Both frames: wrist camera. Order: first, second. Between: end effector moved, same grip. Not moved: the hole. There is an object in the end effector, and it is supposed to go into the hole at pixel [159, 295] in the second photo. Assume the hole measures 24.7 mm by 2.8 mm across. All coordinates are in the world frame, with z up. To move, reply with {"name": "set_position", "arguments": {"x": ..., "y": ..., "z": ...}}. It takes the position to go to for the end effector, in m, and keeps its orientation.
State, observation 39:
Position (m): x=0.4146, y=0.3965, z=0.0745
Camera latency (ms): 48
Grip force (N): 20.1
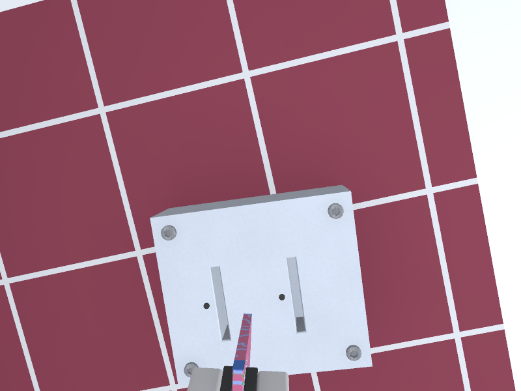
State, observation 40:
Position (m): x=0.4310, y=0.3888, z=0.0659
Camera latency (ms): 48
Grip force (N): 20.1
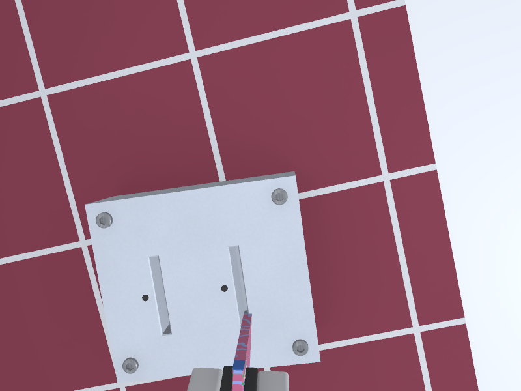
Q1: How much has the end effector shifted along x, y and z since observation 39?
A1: x=0.0164, y=-0.0077, z=-0.0086
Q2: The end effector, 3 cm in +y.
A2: {"name": "set_position", "arguments": {"x": 0.4310, "y": 0.4188, "z": 0.0659}}
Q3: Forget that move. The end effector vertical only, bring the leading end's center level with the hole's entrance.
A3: {"name": "set_position", "arguments": {"x": 0.4310, "y": 0.3888, "z": 0.0435}}
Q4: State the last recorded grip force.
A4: 20.1 N
